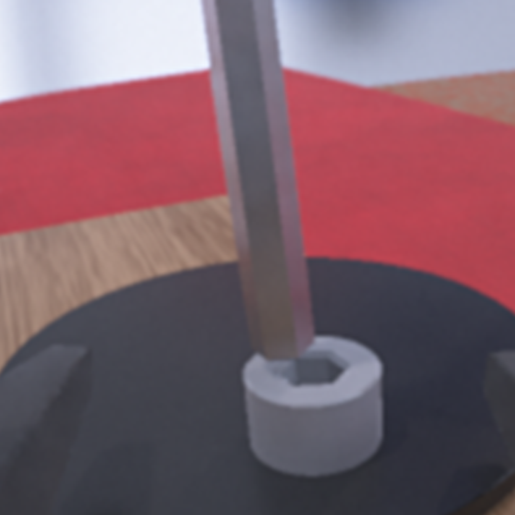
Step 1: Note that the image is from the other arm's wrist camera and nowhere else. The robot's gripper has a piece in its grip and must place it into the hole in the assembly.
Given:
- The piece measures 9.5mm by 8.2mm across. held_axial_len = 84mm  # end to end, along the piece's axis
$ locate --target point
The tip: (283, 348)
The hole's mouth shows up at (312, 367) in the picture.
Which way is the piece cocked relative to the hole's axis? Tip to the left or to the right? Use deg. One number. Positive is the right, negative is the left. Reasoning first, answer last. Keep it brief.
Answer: Tip at (283, 348)
30 mm back along its center line: (257, 152)
If it were straight, that would be at (269, 151)
The difference has a component of 12.0 px to the left
At about 7.44 px/mm, that's 12.0 / 7.44 = 1.6 mm
Its top leans asin(1.6 / 30) = 3° that way, so its tip points to the right
Final answer: 3
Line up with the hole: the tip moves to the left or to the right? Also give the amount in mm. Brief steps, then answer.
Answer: Tip at (283, 348), hole at (312, 367)
Gap along the axis ≈ 3.0 mm
Pushed straight in, it lands at (284, 366)
Its miss has a component of 27.1 px to the left
Scale that way ≈ 6.69 px/mm
Offset = 27.1 / 6.69 = 4.1 mm
Final answer: Right, 4.1 mm
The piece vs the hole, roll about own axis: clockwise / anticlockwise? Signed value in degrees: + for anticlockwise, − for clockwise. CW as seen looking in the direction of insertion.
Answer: -2
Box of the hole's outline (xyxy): [280, 352, 344, 383]
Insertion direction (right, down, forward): [0.07, 0.93, 0.35]
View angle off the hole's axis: 60 deg
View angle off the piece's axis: 61 deg
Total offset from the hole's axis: 4.1 mm
